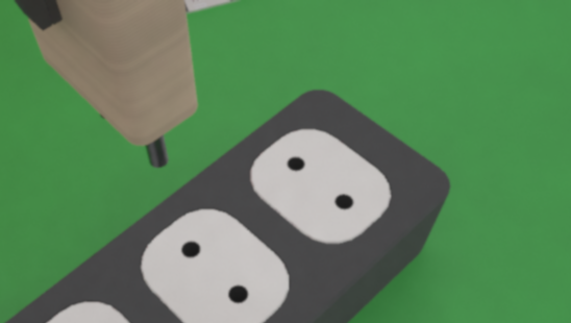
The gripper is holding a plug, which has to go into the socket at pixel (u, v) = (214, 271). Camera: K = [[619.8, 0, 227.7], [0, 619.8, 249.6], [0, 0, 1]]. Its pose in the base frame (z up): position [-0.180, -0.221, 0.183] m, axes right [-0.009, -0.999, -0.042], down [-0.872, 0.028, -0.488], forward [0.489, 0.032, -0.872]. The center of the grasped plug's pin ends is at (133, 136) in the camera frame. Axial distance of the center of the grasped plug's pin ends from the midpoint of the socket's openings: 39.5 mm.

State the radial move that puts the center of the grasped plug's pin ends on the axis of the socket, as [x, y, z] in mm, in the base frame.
[-14.6, -16.0, 0.0]
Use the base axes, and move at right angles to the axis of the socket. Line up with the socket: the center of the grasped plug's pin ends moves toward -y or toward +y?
-y
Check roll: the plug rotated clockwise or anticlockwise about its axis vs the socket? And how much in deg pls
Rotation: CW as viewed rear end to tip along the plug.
clockwise, 2°
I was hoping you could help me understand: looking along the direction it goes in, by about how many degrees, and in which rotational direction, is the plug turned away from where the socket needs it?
2° clockwise
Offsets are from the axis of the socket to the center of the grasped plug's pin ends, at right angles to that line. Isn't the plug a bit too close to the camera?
No
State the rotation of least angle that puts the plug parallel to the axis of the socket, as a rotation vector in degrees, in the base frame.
[0, 0, 0]
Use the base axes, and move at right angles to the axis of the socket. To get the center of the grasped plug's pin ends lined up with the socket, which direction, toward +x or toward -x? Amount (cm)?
-x, 1.46 cm
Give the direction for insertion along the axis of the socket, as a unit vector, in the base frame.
[0.00, 0.00, -1.00]
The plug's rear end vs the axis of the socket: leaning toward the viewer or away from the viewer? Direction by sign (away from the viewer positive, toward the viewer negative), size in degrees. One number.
0
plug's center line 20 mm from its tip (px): (115, 71)
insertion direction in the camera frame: [0.04, 0.49, 0.87]
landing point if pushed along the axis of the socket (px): (157, 227)
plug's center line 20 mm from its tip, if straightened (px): (116, 71)
